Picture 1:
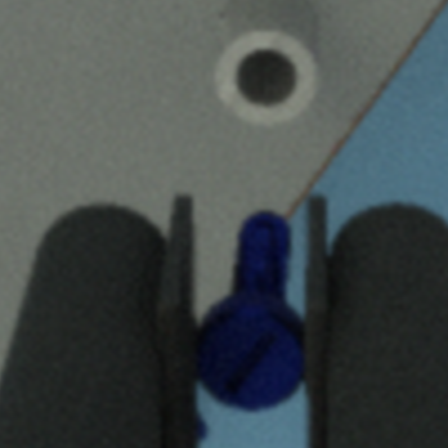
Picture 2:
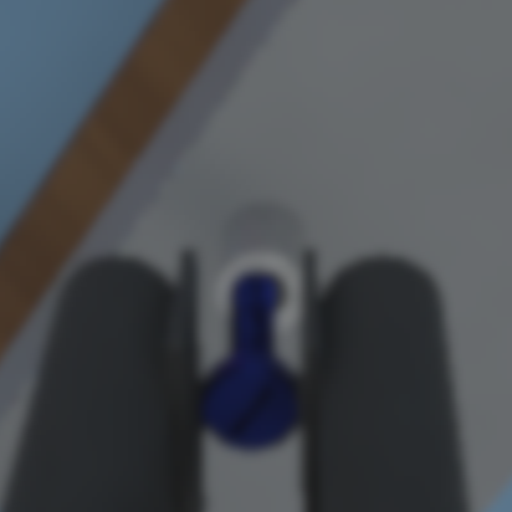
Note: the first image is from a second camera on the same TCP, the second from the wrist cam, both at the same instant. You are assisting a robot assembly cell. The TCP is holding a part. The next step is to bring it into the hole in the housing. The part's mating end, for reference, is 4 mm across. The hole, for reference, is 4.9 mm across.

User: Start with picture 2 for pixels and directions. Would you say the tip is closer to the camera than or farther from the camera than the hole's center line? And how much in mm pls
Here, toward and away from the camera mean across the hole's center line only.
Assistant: Closer, 7 mm
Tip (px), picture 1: [265, 233]
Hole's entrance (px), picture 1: [266, 77]
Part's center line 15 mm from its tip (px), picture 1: [254, 330]
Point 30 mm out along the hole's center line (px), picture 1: [254, 255]
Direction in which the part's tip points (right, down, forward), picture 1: [0.03, -0.26, 0.96]
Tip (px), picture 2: [253, 289]
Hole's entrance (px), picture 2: [261, 293]
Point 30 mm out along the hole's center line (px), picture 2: [250, 465]
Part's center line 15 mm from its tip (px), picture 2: [252, 381]
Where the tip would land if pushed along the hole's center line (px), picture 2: [258, 224]
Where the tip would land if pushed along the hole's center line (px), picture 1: [270, 157]
